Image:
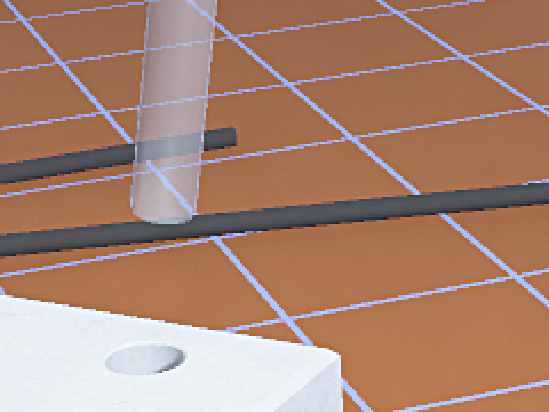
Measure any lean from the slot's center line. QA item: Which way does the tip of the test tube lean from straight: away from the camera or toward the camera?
The tip leans 3° away from the camera.
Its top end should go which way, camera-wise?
Away from the camera.
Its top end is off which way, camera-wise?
Toward the camera.
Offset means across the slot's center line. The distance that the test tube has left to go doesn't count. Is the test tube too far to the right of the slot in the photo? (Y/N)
Y
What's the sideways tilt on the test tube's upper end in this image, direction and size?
Right, 9°
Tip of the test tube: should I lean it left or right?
Right.
